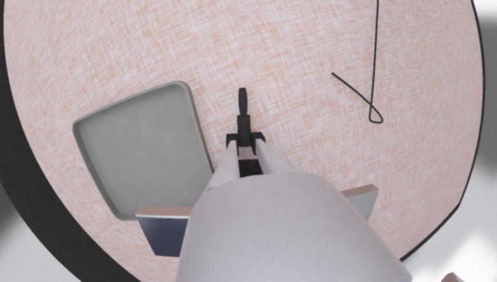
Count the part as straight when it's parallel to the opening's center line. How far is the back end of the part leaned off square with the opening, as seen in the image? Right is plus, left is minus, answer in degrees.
-2°

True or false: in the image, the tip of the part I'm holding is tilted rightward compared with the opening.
True

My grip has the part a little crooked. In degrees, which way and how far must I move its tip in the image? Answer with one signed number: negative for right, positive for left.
2°

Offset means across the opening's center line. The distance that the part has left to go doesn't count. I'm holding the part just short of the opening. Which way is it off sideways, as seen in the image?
Right.

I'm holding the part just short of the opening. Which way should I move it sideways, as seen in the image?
Left.

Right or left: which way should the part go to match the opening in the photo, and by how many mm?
Left, 7.5 mm
